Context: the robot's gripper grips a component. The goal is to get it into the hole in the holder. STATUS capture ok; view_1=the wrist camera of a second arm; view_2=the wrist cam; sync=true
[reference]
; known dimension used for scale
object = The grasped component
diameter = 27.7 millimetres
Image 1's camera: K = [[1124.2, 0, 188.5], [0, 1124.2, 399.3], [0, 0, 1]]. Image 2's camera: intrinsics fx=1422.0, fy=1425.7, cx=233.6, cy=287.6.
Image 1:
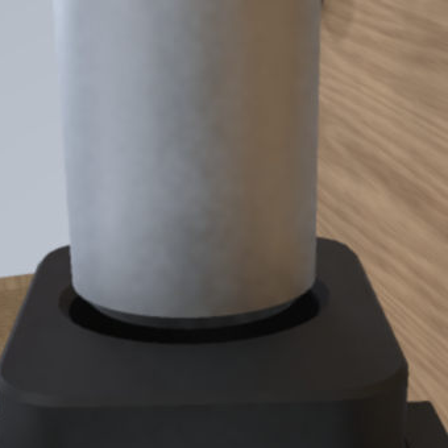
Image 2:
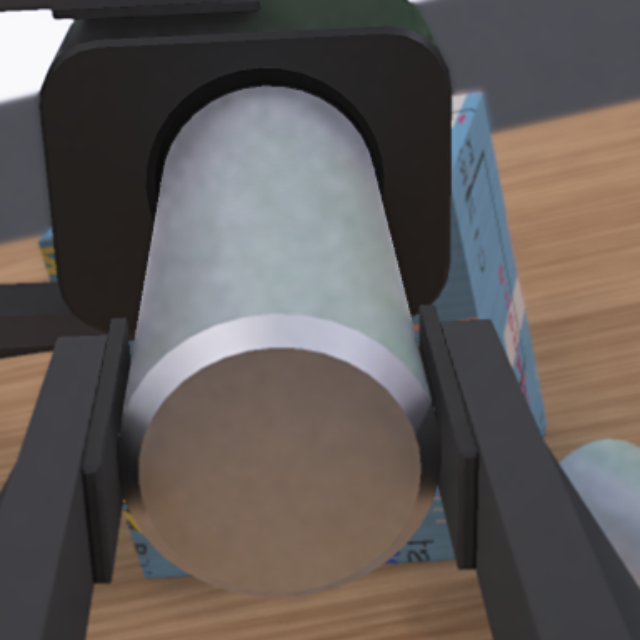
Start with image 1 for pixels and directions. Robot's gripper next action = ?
It's lined up and straight, so push it straight in.
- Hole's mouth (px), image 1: [193, 294]
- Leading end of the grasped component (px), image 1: [194, 292]
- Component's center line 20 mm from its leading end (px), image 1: [189, 115]
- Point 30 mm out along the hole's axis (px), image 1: [186, 20]
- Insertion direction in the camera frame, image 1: [0.03, 0.91, 0.41]
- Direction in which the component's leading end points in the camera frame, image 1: [0.03, 0.91, 0.41]
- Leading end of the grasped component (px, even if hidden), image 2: [268, 185]
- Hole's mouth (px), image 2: [264, 184]
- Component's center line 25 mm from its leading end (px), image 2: [271, 258]
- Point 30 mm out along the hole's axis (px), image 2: [268, 274]
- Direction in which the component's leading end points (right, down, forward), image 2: [0.01, -0.40, 0.92]
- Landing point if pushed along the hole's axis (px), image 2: [268, 184]
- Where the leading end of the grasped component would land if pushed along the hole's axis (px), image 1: [194, 293]
